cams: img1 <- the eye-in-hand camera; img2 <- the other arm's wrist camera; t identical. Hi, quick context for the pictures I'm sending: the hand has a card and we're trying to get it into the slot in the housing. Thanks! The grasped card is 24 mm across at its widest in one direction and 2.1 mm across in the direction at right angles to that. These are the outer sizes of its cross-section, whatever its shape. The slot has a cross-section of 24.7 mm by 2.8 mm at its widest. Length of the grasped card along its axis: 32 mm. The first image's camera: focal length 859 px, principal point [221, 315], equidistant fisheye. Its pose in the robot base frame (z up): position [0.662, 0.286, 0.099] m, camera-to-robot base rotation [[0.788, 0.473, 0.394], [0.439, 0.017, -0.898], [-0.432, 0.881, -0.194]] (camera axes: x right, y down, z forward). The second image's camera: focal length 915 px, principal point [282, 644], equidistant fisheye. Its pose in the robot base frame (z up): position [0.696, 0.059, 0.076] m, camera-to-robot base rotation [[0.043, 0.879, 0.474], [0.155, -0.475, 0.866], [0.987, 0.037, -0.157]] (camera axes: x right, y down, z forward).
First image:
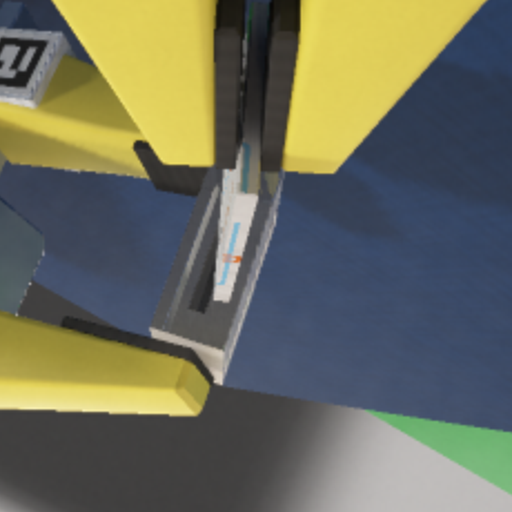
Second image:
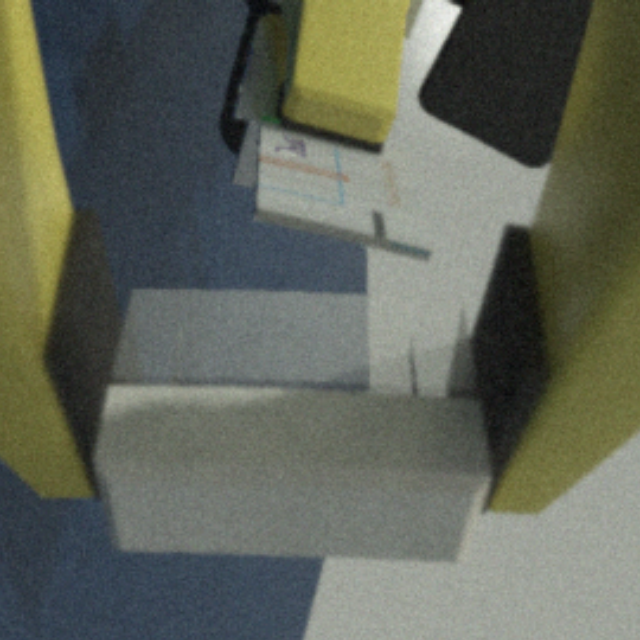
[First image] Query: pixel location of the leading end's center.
[227, 218]

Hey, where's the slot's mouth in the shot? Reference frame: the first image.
[220, 244]

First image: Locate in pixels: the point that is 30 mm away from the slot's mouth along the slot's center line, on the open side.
[222, 159]

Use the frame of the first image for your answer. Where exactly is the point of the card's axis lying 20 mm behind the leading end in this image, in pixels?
[242, 147]

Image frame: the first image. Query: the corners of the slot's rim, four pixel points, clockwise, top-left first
[234, 178], [250, 183], [204, 314], [188, 308]

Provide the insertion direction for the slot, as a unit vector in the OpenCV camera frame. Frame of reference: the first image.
[-0.01, 0.30, 0.95]

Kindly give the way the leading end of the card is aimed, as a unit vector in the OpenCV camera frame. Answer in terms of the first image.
[-0.08, 0.30, 0.95]

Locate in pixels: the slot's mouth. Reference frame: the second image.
[296, 337]

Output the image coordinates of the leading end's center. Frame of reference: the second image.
[345, 234]

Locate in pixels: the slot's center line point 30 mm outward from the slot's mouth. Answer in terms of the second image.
[300, 196]

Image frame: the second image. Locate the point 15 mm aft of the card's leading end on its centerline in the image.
[339, 184]

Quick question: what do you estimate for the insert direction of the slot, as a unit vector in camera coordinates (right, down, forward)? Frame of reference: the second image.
[-0.03, 0.86, -0.51]

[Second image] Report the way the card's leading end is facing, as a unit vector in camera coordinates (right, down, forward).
[0.00, 0.82, -0.57]

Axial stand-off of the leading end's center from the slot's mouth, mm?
25.2 mm

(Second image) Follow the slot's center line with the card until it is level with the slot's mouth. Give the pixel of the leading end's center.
[349, 358]

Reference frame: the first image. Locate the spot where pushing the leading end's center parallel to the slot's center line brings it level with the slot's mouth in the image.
[224, 280]

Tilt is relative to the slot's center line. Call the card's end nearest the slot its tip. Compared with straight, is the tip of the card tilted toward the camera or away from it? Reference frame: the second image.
The tip is tilted 4° toward the camera.

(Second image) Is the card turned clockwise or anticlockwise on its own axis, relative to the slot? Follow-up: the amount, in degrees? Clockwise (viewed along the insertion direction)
14° anticlockwise

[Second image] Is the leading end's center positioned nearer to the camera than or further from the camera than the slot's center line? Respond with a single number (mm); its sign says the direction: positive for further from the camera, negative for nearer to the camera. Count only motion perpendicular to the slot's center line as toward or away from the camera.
3.0

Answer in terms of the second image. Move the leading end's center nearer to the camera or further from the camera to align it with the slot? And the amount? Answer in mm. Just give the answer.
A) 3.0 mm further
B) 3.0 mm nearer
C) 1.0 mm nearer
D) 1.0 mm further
B

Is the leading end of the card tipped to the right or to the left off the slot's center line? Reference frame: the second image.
Right

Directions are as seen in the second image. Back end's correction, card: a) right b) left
a

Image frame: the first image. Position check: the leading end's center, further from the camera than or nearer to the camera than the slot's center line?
Nearer

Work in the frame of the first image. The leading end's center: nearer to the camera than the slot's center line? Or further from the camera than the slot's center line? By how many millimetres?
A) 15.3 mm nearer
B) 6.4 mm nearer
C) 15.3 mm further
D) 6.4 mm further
B
